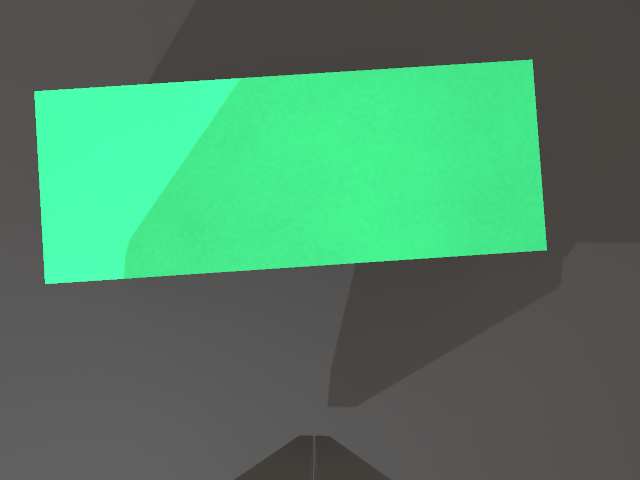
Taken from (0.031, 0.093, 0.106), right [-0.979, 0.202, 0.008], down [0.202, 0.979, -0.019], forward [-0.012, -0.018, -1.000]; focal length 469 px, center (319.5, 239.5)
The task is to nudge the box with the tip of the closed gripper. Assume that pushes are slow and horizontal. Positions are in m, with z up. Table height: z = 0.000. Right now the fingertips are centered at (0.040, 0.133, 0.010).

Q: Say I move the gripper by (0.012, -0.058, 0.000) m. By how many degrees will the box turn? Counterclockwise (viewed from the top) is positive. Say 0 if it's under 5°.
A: -29
